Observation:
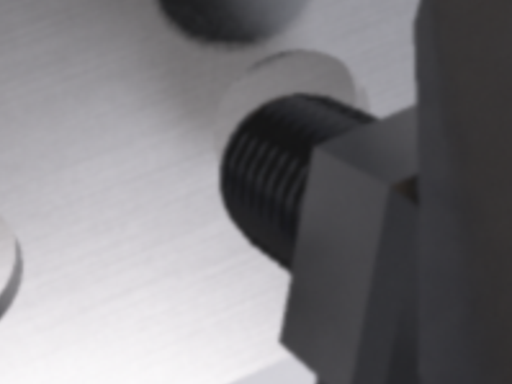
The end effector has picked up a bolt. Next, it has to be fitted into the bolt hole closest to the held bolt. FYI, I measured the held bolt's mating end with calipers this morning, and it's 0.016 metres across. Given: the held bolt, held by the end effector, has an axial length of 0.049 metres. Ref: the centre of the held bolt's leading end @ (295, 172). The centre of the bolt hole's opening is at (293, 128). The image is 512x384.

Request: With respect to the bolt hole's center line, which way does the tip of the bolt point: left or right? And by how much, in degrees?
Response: left, 2°

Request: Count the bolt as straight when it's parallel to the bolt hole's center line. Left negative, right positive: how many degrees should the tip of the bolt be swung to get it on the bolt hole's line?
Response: 2°

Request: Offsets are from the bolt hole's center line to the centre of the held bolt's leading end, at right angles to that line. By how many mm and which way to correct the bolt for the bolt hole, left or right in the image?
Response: 4 mm right

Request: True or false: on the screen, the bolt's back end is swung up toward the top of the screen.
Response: True

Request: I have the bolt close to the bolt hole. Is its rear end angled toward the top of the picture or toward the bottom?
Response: Top
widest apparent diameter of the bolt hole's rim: 166 px
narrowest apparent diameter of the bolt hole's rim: 146 px
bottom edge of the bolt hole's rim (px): (296, 203)
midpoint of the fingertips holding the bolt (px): (461, 215)
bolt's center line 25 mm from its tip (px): (402, 234)
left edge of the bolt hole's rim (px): (213, 141)
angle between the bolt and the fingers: 29°
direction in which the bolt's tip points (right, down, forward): [-0.42, -0.22, 0.88]
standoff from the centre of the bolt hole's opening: 11 mm
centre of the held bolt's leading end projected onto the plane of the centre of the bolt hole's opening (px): (259, 129)
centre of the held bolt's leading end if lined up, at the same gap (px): (331, 171)
